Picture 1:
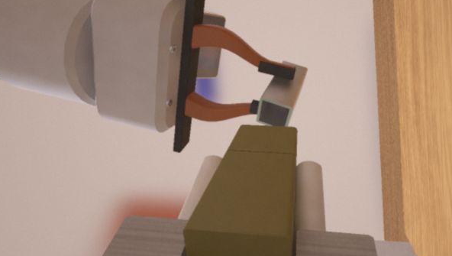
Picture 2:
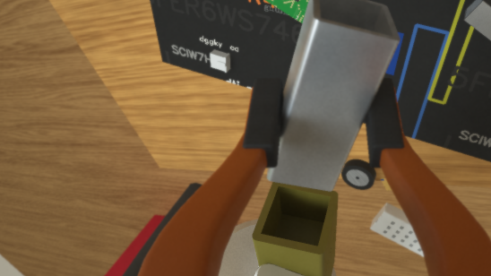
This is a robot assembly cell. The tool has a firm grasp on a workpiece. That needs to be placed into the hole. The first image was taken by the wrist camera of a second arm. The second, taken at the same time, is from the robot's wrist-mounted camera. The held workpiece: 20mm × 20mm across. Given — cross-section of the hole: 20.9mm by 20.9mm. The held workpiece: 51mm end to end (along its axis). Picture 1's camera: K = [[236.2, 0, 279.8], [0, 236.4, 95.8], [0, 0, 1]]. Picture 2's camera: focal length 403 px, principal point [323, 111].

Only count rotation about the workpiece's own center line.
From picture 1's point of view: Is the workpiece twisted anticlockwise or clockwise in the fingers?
Clockwise

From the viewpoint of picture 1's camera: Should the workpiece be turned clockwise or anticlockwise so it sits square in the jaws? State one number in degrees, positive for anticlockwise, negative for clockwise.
+2
